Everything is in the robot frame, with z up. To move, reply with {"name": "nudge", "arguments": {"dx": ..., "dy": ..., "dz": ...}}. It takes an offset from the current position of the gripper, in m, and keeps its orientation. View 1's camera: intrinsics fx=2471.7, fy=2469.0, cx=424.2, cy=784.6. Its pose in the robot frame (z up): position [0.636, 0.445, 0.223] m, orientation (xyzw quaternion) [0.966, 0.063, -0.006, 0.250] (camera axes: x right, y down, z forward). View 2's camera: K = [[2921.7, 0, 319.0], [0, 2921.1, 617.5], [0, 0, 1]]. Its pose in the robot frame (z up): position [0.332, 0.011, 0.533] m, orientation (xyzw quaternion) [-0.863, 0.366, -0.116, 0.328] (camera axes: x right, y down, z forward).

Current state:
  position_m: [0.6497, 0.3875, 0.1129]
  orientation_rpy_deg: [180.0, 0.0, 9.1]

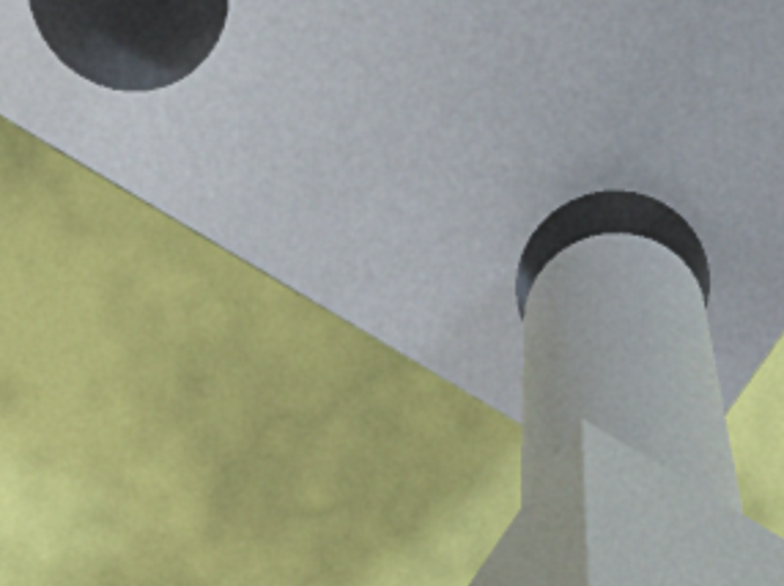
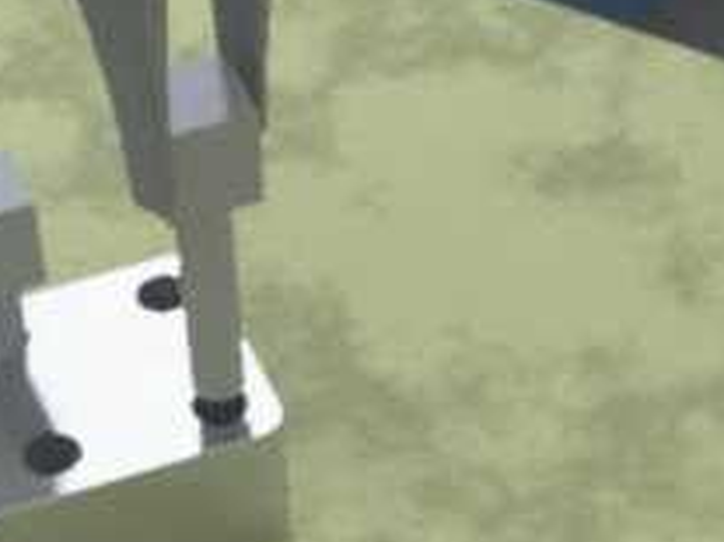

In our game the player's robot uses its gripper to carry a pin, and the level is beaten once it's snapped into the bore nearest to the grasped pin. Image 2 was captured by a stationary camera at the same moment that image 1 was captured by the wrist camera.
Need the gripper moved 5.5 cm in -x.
{"name": "nudge", "arguments": {"dx": -0.0550, "dy": 0.0000, "dz": 0.0000}}

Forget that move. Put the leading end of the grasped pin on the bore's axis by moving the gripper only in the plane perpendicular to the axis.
{"name": "nudge", "arguments": {"dx": 0.0000, "dy": 0.0002, "dz": 0.0000}}

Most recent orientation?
[180.0, 0.0, 9.1]
